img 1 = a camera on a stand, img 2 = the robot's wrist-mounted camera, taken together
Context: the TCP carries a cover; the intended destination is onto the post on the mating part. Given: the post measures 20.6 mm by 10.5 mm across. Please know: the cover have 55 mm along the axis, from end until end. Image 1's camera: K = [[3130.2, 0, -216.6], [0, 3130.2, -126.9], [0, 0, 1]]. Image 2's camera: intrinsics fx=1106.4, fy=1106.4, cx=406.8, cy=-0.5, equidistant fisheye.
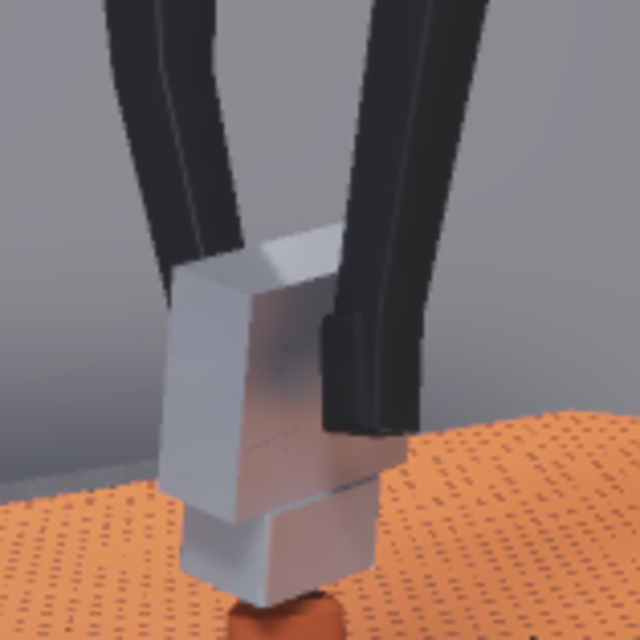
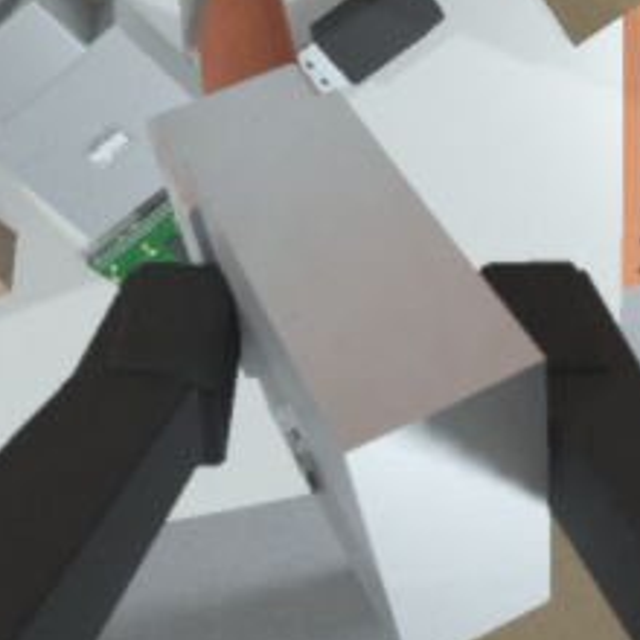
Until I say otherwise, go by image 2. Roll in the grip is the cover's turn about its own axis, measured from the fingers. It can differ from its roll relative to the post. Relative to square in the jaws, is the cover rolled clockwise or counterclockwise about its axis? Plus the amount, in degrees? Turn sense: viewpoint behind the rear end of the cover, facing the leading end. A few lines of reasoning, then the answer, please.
Across its leading end, its midline runs from (173, 211) to (320, 153)
Square in the fingers, that would run from (171, 202) to (321, 161)
So it's rolled about 8° counterclockwise
Answer: Counterclockwise, 8°

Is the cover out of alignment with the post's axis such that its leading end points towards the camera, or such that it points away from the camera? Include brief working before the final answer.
If it were straight, the cover would be seen about 37° from end-on
It's seen about 43° from end-on
Its rear end leans 43 - 37 = 6° away from the camera, so its leading end points towards the camera
Answer: Towards

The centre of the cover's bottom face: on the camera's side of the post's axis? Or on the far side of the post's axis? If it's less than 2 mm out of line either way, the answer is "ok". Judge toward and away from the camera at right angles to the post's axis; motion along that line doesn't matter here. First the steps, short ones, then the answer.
Image 2: leading end at (248, 182), post at (266, 163)
Image 1: leading end at (276, 568), post at (285, 597)
Let g be the gap along the axis, d the offset away from image 2's camera, and s the offset to the right in image 2
s ≈ -2.6 mm
In image 2 it looks 1.8 mm out along the axis: 0.59 g + 0.81 d + 0.01 s = 1.8
In image 1 it looks 4.7 mm out along the axis: 0.98 g - 0.14 d - 0.13 s = 4.7
Solving: g = 4.3 mm, d = -0.9 mm
Answer: ok

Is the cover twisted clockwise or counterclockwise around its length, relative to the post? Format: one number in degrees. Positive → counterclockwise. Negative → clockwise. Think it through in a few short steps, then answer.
Across its leading end, its midline runs from (173, 211) to (320, 153)
Matched to the post, that would run from (172, 186) to (319, 177)
So it's rolled about 23° counterclockwise
Answer: 23

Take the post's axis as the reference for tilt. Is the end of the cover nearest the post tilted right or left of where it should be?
left

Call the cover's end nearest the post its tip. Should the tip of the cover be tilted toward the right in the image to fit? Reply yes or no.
yes

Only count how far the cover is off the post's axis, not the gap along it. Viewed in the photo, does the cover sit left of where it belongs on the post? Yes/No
Yes
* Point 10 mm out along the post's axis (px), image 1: (283, 537)
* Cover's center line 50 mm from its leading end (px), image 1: (299, 284)
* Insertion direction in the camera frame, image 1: [0.03, 1.00, -0.04]
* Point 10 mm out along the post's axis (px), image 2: (276, 212)
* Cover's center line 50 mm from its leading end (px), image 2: (442, 504)
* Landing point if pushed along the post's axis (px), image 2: (244, 161)
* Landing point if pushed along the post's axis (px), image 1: (277, 594)

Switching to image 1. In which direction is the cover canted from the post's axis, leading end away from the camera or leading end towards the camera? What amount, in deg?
Away, 13°
